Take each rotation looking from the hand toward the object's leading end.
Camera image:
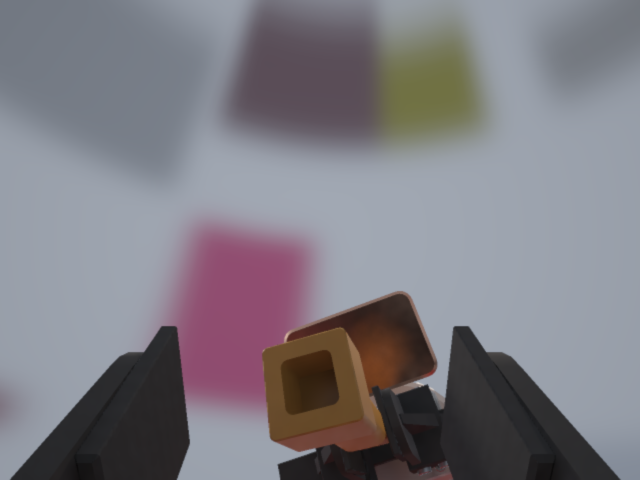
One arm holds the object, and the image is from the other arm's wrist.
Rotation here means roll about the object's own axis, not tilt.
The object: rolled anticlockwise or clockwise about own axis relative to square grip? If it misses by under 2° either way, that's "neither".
anticlockwise
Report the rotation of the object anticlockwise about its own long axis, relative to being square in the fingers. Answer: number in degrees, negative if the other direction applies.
4
